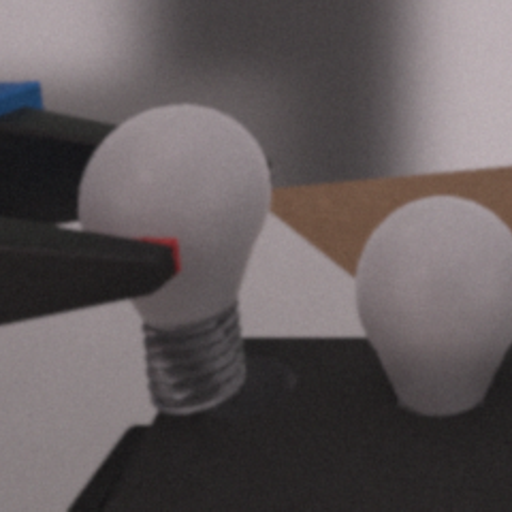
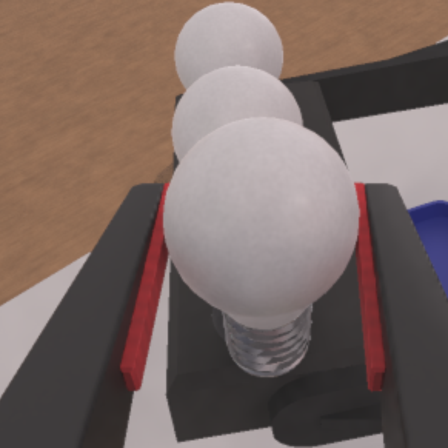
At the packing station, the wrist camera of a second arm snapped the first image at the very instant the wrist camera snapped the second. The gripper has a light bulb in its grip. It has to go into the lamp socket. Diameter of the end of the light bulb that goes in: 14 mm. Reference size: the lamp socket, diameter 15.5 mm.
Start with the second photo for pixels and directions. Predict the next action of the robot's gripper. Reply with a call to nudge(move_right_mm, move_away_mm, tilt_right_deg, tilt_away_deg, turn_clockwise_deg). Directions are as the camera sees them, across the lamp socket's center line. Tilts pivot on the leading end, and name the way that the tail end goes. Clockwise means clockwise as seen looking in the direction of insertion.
nudge(-1.6, 6.2, -1, 4, 0)

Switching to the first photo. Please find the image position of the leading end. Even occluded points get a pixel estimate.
(198, 387)

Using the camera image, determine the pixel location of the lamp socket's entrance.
(243, 385)

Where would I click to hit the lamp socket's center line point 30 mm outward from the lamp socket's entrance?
(239, 195)

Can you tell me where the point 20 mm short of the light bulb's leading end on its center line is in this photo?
(185, 261)

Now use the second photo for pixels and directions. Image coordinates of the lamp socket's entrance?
(257, 309)

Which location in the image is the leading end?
(268, 338)

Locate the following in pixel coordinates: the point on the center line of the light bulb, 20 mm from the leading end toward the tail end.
(264, 261)

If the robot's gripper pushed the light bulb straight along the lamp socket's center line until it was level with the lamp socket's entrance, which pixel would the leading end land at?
(268, 340)

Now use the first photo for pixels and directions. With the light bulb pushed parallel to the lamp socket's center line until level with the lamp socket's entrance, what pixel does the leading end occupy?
(198, 391)

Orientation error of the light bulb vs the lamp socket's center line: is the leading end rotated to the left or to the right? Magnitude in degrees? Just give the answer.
3.9° right

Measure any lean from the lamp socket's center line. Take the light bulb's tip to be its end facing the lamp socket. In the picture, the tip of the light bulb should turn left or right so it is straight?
left
